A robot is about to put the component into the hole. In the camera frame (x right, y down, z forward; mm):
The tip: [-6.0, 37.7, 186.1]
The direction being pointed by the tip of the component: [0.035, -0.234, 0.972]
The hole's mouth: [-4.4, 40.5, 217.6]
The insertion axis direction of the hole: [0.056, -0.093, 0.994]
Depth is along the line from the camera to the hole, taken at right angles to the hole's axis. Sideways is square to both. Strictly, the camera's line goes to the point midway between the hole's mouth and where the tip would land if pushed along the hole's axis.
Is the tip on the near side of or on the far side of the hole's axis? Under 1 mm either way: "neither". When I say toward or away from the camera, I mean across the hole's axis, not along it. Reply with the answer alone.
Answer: near side
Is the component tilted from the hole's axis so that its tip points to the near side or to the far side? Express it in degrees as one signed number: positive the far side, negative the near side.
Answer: -8
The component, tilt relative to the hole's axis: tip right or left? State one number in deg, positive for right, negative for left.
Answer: -3
